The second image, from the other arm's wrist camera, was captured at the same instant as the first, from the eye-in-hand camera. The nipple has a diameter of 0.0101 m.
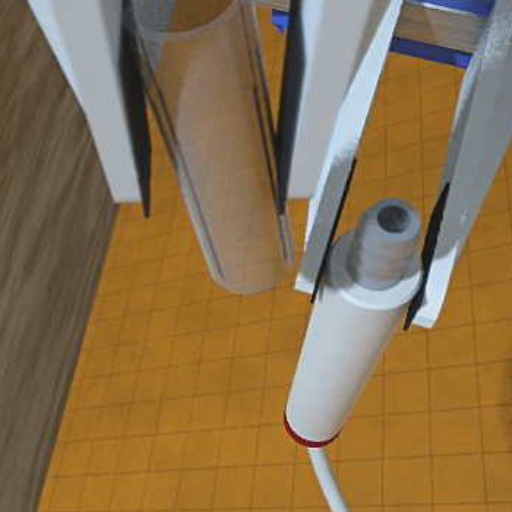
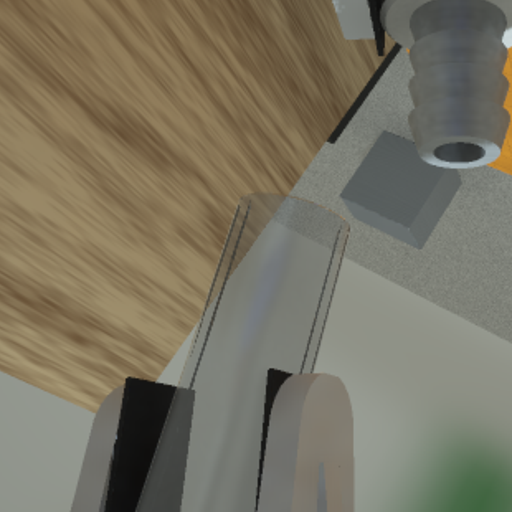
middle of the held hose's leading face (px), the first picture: [251, 258]
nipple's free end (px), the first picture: [393, 219]
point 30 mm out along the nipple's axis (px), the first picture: [450, 81]
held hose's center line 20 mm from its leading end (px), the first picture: [228, 170]
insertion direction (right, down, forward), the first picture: [0.04, 0.44, 0.90]
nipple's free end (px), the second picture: [459, 153]
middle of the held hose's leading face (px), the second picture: [295, 214]
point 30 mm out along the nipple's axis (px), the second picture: [463, 497]
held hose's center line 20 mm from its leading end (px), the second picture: [241, 398]
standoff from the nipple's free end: 1.4 mm
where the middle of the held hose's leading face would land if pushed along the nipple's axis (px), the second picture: [296, 203]
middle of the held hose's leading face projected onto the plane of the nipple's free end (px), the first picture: [251, 262]

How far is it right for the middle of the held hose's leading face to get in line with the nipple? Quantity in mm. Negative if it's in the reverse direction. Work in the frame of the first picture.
19.0

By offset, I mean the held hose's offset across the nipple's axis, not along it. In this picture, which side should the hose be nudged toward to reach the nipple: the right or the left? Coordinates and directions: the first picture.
It should be nudged toward the right.

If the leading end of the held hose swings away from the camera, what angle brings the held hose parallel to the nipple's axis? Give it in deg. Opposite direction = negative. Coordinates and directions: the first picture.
2

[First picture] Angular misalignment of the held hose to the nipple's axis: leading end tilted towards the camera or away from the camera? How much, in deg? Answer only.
2° towards

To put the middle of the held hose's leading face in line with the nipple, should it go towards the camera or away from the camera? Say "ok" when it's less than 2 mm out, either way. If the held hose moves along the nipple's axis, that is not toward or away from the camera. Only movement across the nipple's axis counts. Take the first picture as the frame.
away

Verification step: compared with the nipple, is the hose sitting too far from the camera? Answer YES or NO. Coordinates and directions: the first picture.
NO

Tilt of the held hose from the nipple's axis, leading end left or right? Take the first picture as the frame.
right

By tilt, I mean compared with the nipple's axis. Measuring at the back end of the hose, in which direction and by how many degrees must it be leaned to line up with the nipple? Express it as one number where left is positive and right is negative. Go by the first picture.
-11°
